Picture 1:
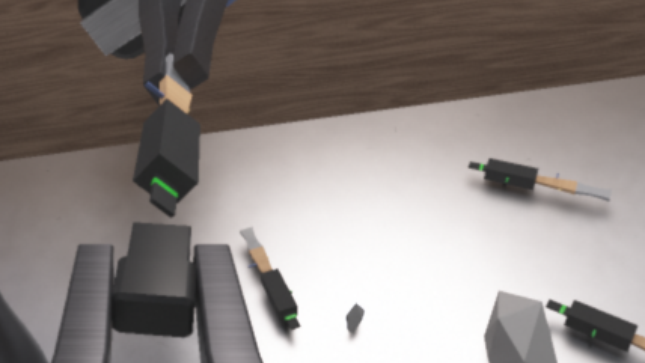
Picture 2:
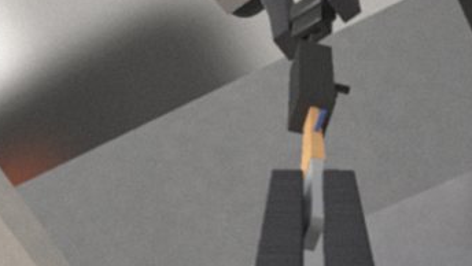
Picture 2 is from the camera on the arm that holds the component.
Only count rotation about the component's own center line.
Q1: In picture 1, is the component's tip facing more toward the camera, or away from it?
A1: toward

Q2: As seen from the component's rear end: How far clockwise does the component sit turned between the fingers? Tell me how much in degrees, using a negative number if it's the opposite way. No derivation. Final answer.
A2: 14

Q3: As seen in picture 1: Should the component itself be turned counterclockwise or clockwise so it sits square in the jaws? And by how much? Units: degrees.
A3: 14° clockwise

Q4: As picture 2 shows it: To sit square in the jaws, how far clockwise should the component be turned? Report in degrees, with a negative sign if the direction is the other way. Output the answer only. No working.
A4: -14

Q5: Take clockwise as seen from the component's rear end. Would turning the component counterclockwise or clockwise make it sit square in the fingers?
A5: counterclockwise
